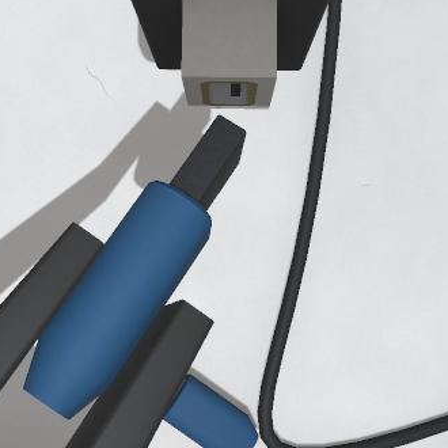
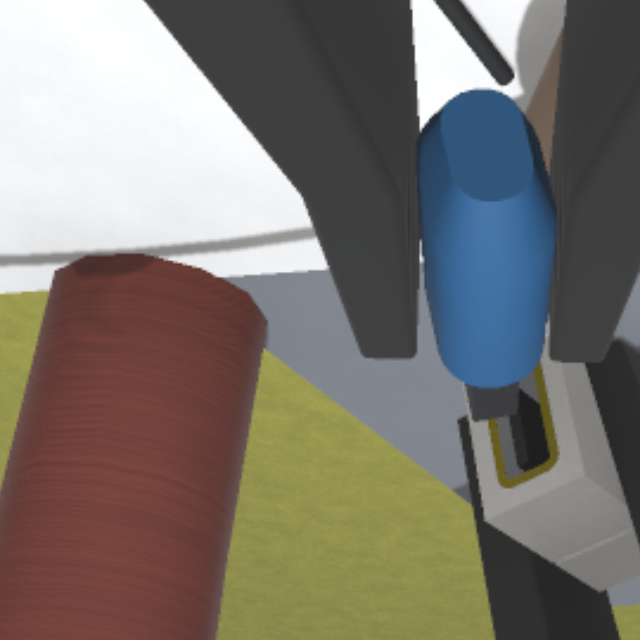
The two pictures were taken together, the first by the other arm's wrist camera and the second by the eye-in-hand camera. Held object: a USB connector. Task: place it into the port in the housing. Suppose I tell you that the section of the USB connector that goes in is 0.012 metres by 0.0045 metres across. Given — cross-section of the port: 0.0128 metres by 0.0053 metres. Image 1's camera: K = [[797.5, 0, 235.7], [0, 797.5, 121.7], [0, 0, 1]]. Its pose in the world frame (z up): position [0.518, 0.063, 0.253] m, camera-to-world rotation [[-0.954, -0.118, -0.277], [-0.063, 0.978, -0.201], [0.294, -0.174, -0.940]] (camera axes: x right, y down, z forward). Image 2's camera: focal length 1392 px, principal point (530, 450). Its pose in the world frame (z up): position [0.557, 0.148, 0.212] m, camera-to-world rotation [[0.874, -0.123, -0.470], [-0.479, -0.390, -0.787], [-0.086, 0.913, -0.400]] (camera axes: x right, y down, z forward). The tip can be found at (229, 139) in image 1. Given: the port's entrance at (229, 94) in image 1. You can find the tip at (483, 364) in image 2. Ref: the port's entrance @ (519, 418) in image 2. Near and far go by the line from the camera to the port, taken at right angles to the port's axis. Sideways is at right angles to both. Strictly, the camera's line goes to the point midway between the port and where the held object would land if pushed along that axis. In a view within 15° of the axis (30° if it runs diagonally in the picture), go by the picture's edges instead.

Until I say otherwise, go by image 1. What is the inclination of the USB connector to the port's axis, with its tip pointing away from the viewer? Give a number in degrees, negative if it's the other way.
15

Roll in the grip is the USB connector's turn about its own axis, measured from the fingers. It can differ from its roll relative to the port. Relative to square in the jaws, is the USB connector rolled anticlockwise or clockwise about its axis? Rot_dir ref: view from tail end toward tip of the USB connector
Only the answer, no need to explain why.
anticlockwise

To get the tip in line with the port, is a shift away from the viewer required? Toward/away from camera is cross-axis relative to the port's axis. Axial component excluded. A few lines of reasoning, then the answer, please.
Image 1: tip at (229, 139), port at (229, 94)
Image 2: tip at (483, 364), port at (519, 418)
Let g be the gap along the axis, d the offset away from image 1's camera, and s the offset to the right in image 1
s ≈ 0.2 mm
In image 1 it looks 6.2 mm out along the axis: 0.98 g + 0.22 d = 6.2
In image 2 it looks -2.1 mm across the axis (down is positive): -0.57 d + 0.82 s = -2.1
Solving: g = 5.4 mm, d = 4.0 mm
=> no

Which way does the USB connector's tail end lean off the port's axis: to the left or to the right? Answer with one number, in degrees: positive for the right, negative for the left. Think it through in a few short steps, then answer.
Tip at (229, 139)
30 mm back along its center line: (100, 325)
If it were straight, that would be at (227, 365)
The difference has a component of 123.8 px to the left
At about 7.87 px/mm, that's 123.8 / 7.87 = 15.7 mm
Its tail end leans asin(15.7 / 30) = 32° that way, so its tip points to the right
=> -32

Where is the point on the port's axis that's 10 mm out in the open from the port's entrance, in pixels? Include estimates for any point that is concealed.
(228, 168)

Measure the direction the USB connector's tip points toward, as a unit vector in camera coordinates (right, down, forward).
[0.53, -0.76, 0.38]

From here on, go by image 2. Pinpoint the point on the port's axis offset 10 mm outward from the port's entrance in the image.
(463, 376)

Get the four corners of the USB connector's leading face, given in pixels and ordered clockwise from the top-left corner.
(449, 315), (492, 307), (517, 414), (473, 423)

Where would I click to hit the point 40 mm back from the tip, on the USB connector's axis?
(486, 150)

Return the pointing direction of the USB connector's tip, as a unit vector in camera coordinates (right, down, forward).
[-0.04, 0.34, 0.94]

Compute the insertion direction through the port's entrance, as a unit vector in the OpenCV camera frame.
[0.53, 0.38, 0.76]

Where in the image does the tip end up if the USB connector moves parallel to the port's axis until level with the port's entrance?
(511, 386)

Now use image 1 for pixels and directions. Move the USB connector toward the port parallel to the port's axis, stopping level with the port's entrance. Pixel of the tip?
(230, 100)
